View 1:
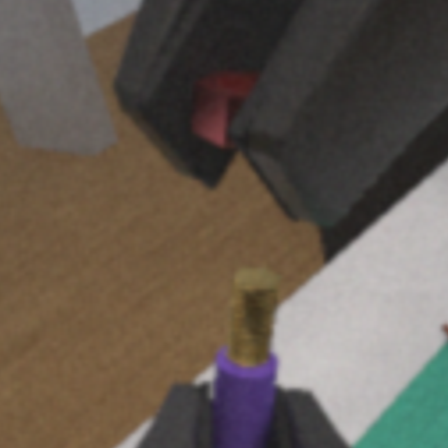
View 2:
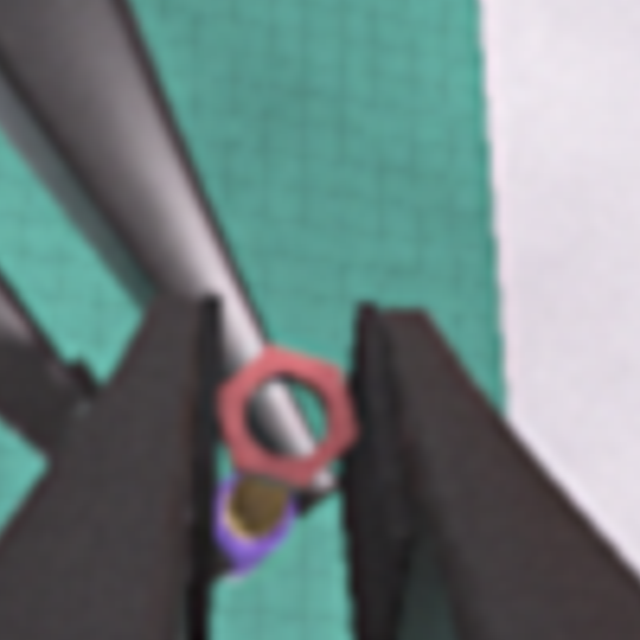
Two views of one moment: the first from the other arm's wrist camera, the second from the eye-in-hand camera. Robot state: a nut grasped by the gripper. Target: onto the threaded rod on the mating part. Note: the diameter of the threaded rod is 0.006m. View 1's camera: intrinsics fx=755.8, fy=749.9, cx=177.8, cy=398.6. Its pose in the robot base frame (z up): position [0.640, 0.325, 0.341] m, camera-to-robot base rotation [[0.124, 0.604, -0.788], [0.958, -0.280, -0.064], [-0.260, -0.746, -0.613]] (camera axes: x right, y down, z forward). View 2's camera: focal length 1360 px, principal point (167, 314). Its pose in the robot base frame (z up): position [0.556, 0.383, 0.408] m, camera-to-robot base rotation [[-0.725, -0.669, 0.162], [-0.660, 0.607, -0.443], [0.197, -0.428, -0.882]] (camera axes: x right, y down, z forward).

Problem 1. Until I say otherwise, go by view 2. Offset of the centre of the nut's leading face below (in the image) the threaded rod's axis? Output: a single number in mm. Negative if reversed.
-4.3

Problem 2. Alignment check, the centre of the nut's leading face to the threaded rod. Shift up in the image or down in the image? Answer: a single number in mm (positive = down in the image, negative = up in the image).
4.3
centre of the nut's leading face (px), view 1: (244, 134)
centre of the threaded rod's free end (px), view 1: (257, 277)
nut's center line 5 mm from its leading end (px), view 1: (249, 85)
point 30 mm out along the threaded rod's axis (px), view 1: (288, 9)
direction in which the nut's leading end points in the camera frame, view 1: [-0.04, 0.79, 0.61]
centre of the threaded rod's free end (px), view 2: (258, 500)
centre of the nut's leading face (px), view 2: (282, 424)
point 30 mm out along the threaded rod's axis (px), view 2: (280, 460)
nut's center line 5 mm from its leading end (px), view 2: (286, 415)
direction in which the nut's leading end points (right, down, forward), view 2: [0.01, 0.23, 0.97]
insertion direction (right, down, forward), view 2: [0.01, 0.23, 0.97]
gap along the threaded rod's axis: 18.3 mm
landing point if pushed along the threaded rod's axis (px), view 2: (268, 454)
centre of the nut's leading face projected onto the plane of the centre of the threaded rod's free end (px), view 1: (230, 286)

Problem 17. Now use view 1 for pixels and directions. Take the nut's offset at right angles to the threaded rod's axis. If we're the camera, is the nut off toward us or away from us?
toward us

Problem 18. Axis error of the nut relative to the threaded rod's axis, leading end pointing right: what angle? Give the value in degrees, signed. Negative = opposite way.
0

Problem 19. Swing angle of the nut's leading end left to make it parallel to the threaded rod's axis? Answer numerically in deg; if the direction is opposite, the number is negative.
0
